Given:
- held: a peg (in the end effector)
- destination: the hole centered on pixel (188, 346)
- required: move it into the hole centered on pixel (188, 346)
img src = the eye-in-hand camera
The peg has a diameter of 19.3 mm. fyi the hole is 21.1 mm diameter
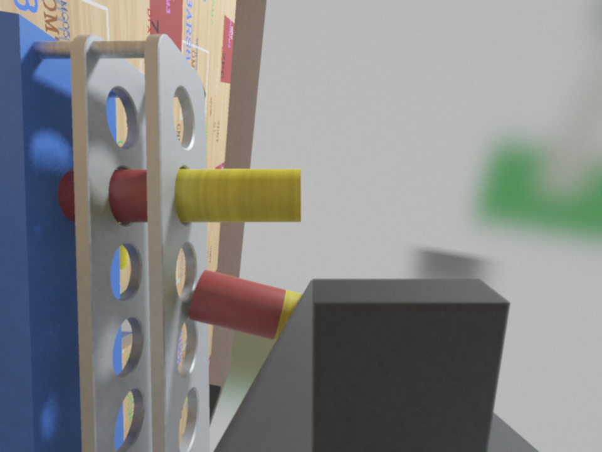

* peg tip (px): [198, 294]
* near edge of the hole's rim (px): [178, 348]
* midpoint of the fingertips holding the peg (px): [325, 312]
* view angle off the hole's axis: 72°
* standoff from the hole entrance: 2.6 mm
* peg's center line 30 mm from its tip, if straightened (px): [277, 294]
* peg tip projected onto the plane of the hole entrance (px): [191, 294]
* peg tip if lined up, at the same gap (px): [195, 346]
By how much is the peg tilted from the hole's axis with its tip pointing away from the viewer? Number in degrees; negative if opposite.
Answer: -7
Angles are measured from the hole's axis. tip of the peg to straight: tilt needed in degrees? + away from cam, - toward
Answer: +7°
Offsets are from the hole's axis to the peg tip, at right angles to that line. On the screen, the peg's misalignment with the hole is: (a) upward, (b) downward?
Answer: (a) upward
